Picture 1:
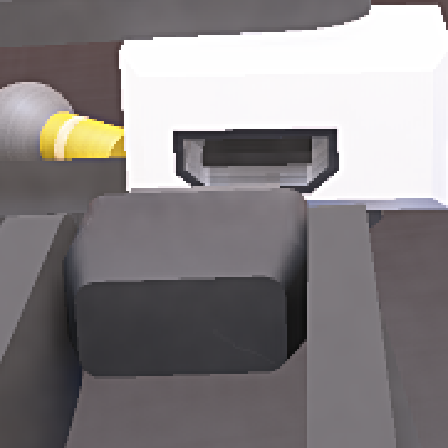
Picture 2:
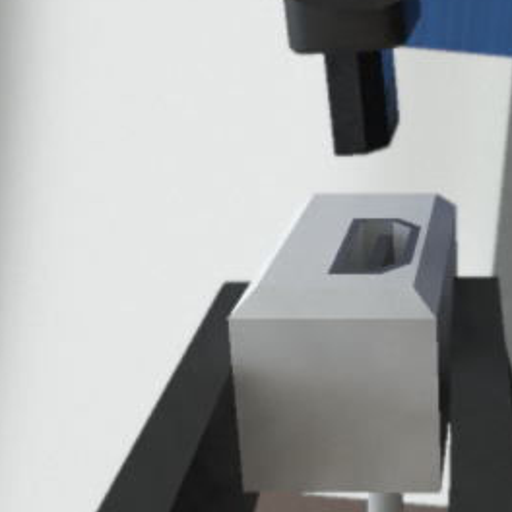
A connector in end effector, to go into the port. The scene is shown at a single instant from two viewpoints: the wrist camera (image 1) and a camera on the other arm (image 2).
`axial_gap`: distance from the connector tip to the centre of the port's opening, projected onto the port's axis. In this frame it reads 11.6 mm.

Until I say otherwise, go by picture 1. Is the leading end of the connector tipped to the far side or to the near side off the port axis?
Far side

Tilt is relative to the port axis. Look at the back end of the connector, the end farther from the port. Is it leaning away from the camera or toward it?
Toward it

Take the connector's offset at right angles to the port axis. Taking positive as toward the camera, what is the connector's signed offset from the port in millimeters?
-0.9 mm

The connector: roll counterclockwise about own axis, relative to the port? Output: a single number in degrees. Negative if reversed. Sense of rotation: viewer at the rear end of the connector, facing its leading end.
1

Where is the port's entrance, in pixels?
(256, 162)

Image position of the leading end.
(206, 207)

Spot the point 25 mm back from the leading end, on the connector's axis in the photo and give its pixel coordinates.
(184, 313)

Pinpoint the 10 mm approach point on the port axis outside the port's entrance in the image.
(252, 198)

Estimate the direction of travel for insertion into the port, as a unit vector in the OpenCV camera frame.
[0.00, -0.28, 0.96]

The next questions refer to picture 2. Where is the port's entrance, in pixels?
(378, 244)

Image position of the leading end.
(370, 137)

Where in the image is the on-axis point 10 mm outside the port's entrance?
(374, 142)

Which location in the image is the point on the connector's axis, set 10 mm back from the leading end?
(359, 24)

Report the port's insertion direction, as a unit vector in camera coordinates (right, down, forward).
[0.02, 0.96, 0.30]

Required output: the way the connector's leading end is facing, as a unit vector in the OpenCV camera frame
[0.07, 0.95, 0.29]

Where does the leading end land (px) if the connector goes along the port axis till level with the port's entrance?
(375, 259)

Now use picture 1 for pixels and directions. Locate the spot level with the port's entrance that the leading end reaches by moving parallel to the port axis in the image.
(214, 165)
